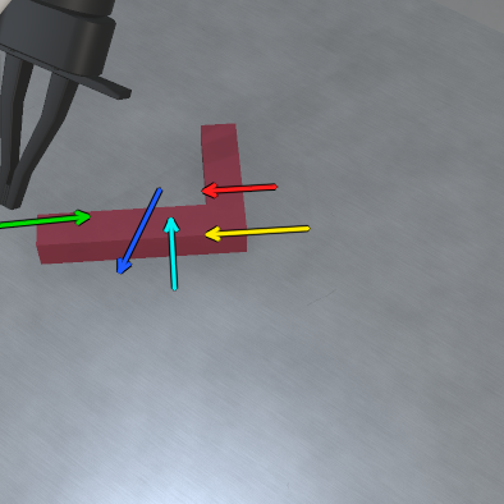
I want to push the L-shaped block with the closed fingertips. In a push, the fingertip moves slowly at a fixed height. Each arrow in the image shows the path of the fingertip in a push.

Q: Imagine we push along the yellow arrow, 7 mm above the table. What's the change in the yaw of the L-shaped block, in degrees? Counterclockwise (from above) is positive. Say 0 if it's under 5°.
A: -9
